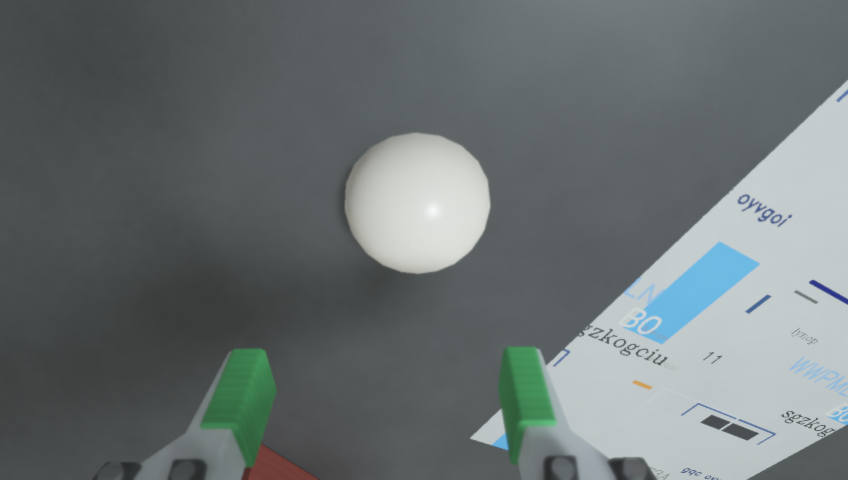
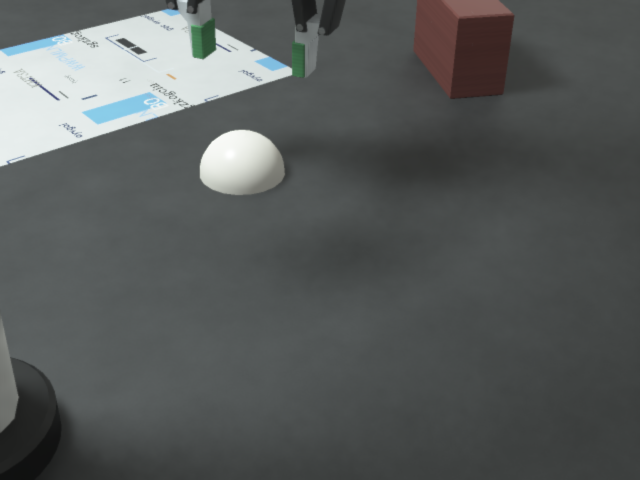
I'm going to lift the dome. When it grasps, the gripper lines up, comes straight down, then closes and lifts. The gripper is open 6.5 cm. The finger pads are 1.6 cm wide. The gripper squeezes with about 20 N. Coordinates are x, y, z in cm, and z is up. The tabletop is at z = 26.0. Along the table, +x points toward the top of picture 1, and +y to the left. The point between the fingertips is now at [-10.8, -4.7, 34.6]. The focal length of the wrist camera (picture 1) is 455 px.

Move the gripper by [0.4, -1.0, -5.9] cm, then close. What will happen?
It slips out of the fingers as they lift.

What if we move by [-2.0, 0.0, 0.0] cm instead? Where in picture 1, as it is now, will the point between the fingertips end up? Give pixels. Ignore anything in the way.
[389, 410]

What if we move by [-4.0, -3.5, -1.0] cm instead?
[493, 419]

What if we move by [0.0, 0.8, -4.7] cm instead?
[372, 266]
